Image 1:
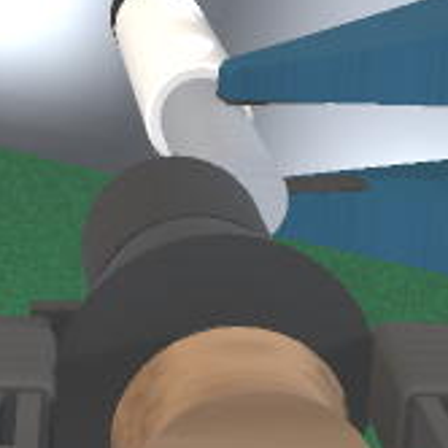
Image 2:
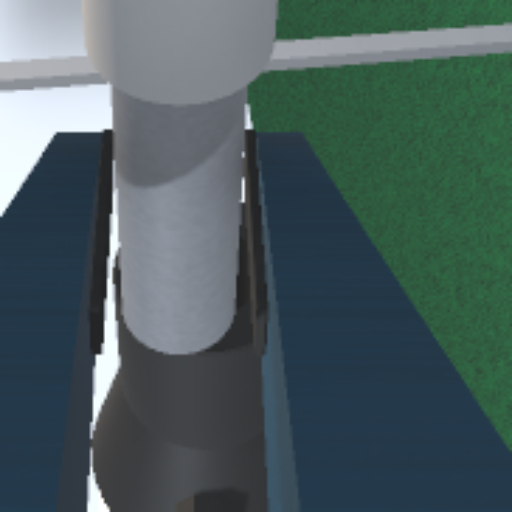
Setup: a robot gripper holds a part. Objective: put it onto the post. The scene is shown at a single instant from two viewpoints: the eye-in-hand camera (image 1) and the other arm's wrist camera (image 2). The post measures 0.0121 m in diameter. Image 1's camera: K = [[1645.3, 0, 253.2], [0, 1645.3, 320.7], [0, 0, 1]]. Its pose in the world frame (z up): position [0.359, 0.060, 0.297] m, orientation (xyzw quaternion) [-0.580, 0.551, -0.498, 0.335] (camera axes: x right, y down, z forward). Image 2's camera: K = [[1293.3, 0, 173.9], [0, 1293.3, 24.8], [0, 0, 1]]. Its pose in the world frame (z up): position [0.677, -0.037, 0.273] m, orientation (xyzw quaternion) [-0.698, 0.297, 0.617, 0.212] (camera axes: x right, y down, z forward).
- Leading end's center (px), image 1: (172, 243)
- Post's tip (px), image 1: (239, 201)
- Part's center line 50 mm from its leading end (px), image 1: (227, 425)
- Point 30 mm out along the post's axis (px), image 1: (278, 286)
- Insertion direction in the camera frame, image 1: [-0.15, -0.37, 0.92]
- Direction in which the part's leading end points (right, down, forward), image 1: [-0.15, -0.38, 0.91]
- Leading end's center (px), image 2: (207, 270)
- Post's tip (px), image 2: (178, 304)
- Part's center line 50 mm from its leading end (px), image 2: (205, 473)
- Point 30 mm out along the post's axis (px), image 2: (178, 440)
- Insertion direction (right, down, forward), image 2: [0.00, -0.71, -0.70]
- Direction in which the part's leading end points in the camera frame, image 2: [-0.01, -0.71, -0.70]
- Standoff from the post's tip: 6 mm
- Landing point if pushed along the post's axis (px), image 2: (208, 237)
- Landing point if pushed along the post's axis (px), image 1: (167, 226)
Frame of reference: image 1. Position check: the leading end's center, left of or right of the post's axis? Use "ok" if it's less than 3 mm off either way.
Left
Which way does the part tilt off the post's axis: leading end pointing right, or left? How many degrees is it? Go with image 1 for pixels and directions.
0 degrees
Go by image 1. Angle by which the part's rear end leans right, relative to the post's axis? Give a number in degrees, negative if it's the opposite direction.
0
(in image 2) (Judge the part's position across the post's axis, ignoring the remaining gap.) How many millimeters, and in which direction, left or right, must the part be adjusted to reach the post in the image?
3 mm, left
